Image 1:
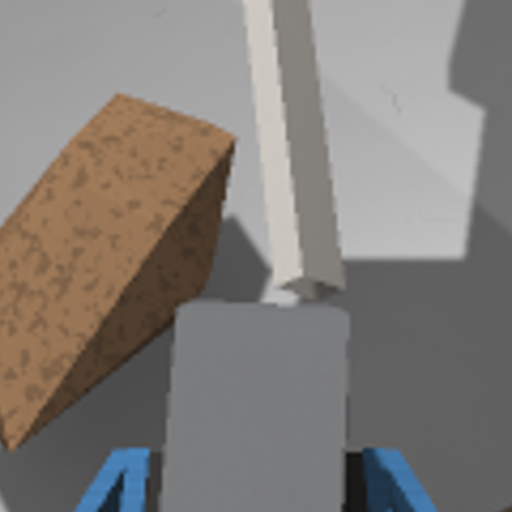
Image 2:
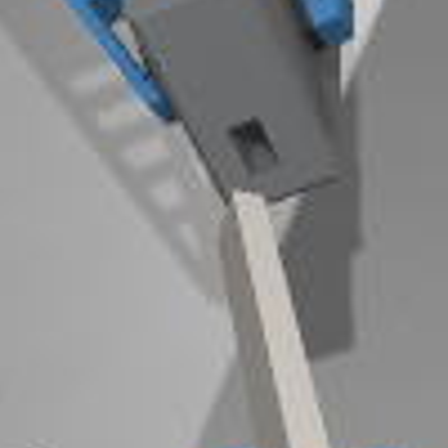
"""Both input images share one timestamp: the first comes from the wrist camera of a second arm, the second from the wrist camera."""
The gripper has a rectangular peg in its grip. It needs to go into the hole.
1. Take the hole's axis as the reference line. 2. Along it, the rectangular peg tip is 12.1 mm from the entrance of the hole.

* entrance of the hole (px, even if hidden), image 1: [278, 380]
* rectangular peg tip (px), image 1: [310, 288]
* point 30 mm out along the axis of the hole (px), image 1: [292, 135]
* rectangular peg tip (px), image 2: [240, 219]
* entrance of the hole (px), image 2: [254, 149]
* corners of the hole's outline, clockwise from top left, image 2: [226, 130], [257, 118], [281, 167], [251, 179]
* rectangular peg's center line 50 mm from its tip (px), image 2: [288, 431]
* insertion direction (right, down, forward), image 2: [0.00, -0.51, 0.86]
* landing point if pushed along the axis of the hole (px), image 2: [243, 174]
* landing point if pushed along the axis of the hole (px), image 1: [305, 389]

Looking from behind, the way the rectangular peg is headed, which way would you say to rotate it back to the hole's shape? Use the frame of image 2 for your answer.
Counterclockwise.

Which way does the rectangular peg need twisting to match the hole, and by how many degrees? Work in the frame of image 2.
Counterclockwise, 39°

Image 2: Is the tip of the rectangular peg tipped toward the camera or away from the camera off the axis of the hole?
away

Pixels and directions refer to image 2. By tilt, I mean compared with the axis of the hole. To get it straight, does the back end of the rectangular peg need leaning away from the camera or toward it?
Away from the camera

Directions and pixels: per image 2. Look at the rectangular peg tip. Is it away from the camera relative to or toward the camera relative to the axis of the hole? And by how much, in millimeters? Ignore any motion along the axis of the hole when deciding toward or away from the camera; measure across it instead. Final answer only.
away, 4 mm

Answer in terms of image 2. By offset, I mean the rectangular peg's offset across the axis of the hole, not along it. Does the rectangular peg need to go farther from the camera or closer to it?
Closer to the camera, by 4 mm.

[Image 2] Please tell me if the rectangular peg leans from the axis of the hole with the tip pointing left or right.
left

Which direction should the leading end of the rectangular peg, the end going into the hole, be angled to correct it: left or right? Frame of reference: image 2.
right

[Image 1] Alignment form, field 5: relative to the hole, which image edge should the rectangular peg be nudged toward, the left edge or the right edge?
Left edge

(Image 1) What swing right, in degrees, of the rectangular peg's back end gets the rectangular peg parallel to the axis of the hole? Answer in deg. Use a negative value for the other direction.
9

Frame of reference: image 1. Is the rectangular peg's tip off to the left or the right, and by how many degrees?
The right, 9°

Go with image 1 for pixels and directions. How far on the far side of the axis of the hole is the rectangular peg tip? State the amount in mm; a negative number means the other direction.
3

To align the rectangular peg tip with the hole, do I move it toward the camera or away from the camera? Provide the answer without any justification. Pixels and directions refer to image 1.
toward
